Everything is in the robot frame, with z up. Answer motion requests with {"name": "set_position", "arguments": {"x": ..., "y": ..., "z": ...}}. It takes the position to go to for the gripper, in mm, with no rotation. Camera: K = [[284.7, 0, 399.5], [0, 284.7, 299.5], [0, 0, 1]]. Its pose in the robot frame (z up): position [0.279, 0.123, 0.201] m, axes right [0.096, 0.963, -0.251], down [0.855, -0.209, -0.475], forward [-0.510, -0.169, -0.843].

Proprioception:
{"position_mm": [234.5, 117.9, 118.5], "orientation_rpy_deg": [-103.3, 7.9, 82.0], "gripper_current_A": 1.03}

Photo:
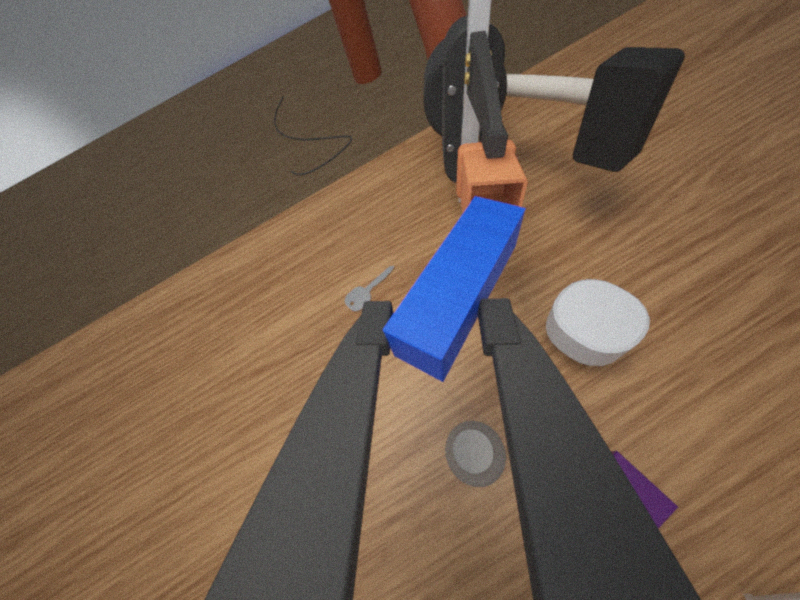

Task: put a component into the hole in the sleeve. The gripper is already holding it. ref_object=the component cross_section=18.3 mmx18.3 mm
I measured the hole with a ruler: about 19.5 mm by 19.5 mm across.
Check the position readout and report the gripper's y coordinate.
117.9

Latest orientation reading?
[-103.3, 7.9, 82.0]
